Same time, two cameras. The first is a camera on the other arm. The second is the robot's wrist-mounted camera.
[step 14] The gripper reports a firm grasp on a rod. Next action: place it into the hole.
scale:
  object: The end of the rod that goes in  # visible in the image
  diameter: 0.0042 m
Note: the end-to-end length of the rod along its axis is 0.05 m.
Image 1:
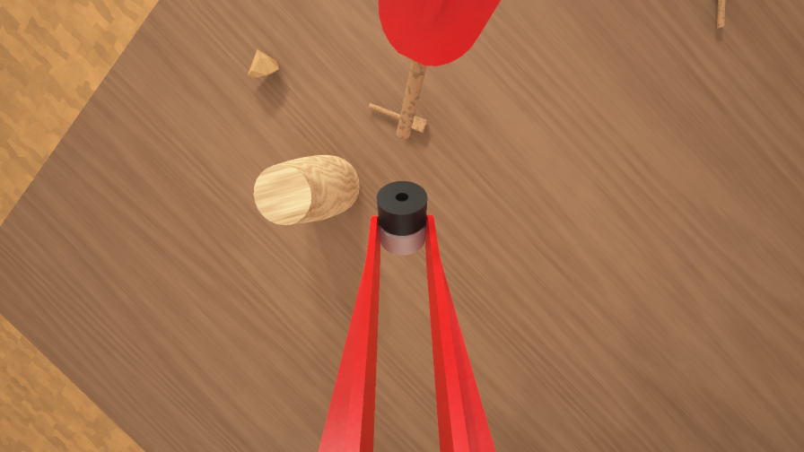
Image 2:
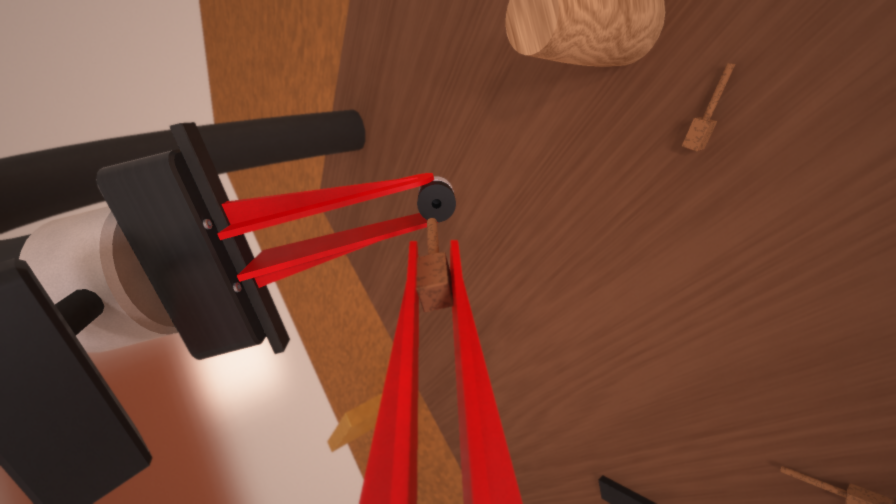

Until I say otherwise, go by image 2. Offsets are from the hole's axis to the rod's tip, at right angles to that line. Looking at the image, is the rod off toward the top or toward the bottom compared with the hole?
It's off toward the bottom of the image.
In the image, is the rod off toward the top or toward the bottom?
Bottom
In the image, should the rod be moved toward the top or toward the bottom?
Top
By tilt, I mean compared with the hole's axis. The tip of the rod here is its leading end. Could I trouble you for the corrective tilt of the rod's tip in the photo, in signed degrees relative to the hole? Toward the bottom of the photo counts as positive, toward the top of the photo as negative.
+12.0°
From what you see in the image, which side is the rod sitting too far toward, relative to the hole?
The left
